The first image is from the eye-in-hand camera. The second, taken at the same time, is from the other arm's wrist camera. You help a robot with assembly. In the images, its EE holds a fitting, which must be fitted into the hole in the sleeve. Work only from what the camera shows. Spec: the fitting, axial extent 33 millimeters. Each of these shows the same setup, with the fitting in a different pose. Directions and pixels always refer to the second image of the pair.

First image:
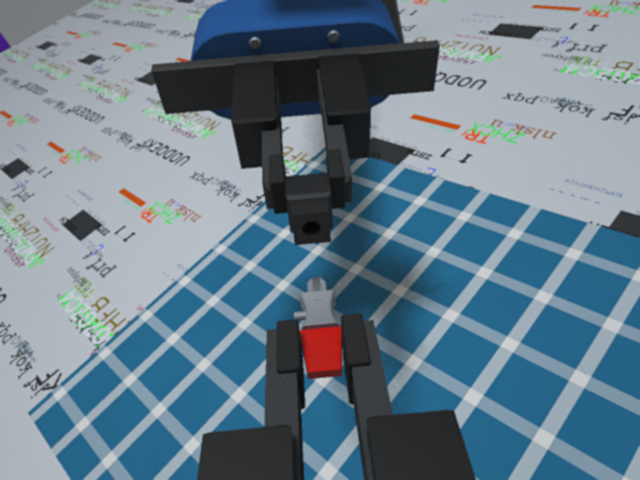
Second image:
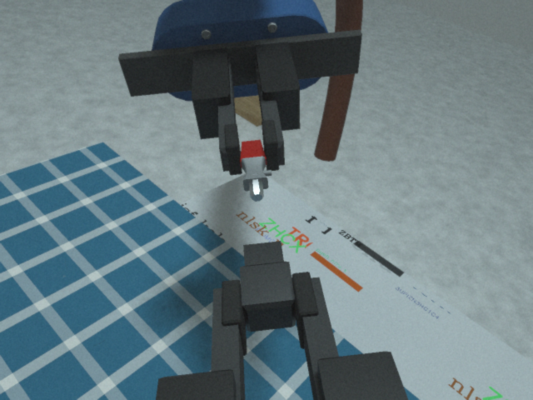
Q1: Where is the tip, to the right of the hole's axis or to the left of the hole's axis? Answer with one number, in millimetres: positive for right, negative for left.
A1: 0
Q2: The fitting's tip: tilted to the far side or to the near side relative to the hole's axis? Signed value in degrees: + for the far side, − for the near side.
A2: 0
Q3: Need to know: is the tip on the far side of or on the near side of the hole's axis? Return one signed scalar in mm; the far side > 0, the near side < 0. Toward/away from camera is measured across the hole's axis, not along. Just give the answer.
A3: 0
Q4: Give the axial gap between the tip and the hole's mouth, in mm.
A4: 26 mm

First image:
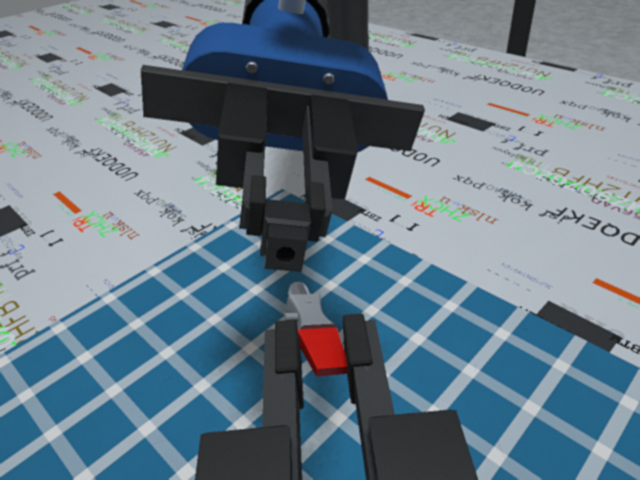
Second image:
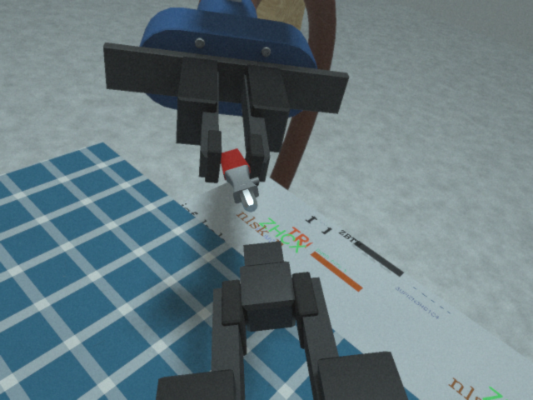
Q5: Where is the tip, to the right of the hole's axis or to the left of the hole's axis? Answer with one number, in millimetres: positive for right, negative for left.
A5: -2
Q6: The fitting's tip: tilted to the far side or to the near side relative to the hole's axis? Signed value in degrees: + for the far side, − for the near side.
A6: 0
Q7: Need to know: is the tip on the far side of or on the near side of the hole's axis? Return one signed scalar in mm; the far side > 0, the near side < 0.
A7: -2
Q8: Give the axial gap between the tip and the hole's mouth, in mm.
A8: 19 mm

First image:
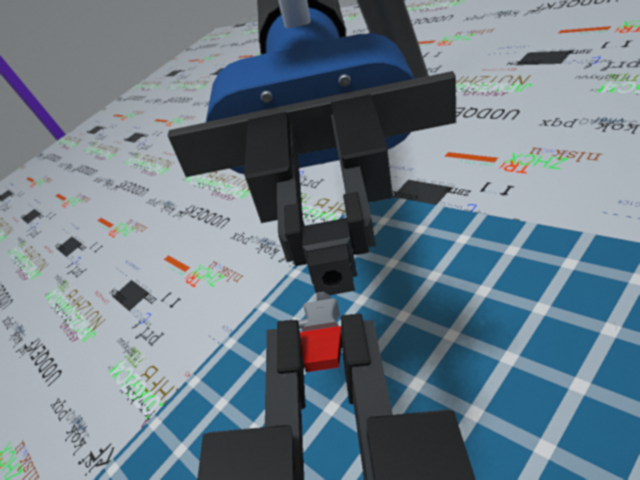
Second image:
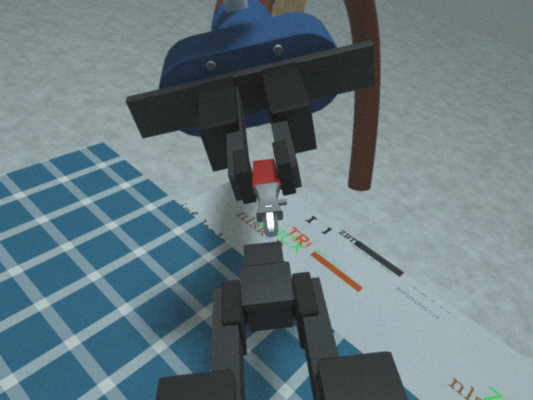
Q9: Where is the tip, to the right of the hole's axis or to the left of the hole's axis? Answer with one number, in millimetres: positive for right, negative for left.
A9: +4
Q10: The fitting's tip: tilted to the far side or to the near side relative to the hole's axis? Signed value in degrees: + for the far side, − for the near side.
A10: +9
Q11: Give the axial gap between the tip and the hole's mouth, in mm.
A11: 8 mm

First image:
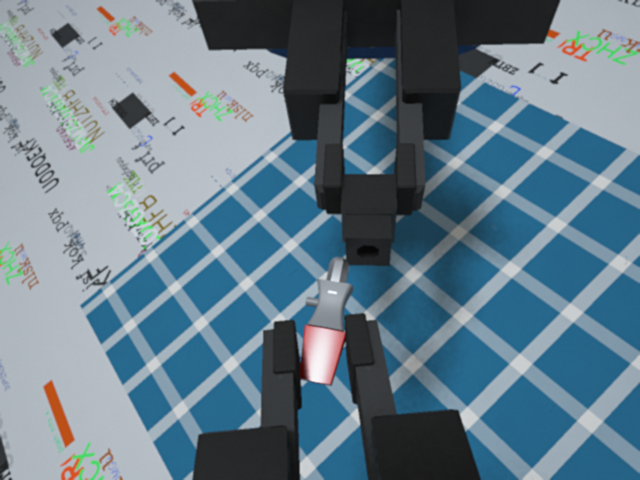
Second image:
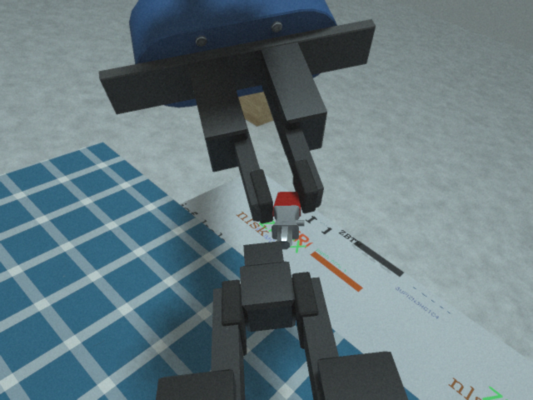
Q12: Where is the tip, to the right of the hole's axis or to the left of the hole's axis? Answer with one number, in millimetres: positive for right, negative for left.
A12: +7
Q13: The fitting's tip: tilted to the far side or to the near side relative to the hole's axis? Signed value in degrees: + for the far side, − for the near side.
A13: -15
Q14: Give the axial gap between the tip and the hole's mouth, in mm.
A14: 3 mm
